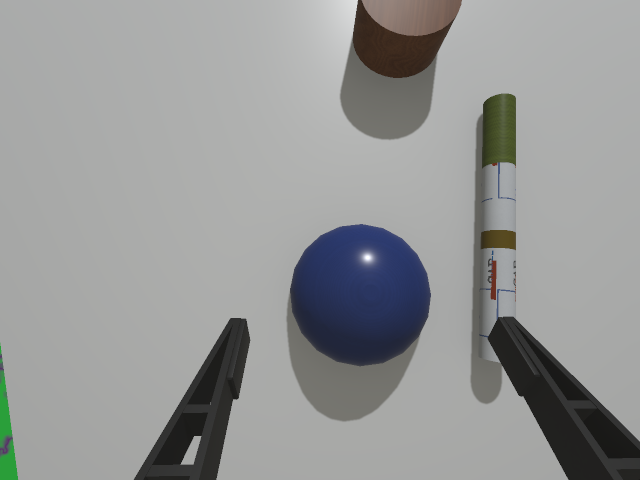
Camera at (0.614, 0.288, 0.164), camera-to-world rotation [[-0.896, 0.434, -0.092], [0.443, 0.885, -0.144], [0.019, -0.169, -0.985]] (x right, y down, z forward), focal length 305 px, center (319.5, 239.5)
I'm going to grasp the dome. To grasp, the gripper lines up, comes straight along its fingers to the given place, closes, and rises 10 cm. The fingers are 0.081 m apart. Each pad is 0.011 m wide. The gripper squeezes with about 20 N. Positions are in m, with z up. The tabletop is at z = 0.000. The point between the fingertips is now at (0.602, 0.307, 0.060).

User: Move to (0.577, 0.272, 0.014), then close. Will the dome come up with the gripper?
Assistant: No.
